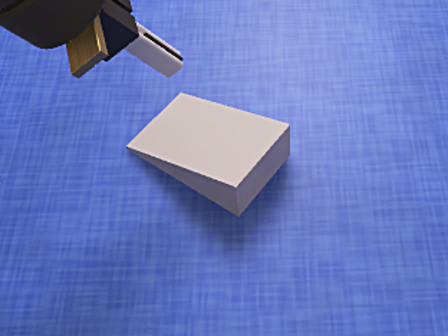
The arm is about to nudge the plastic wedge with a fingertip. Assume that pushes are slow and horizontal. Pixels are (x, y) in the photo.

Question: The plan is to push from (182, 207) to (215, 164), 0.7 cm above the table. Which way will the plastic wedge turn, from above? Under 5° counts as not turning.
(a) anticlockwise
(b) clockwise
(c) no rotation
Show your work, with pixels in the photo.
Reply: In the photo, it goes mostly up.
The center of mass is at (222, 151).
The push's line passes through the center of mass.
Pushing up, through the center of mass, slides it with almost no turn.
Answer: c
